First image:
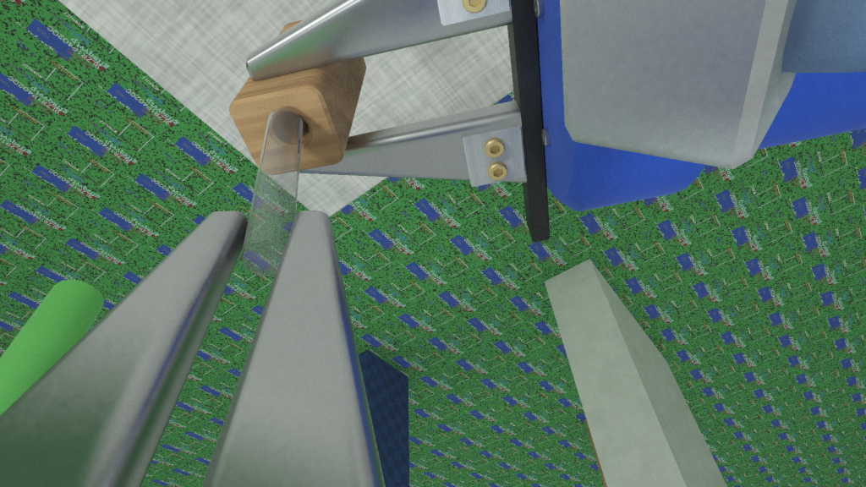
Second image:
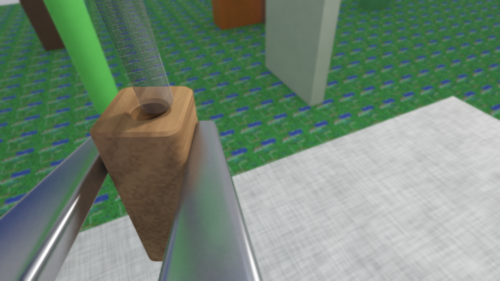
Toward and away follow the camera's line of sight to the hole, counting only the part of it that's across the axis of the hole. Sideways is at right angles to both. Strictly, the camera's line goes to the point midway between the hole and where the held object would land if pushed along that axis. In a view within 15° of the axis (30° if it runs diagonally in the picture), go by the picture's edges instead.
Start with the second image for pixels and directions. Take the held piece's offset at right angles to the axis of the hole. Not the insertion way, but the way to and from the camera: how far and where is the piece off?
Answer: 2.0 mm too close to the camera
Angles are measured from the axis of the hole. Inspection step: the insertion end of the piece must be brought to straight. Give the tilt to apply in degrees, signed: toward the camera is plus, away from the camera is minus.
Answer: 8°
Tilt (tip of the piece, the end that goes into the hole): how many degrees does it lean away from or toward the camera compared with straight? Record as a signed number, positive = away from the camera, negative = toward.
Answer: 8°
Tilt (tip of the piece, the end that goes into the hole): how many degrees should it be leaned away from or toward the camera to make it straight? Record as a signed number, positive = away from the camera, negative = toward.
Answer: -8°
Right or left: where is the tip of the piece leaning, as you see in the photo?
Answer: right
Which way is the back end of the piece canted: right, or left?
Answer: It's canted left.
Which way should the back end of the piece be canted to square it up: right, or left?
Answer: It should be canted right.
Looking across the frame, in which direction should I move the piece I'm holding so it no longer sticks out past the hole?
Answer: To the left.
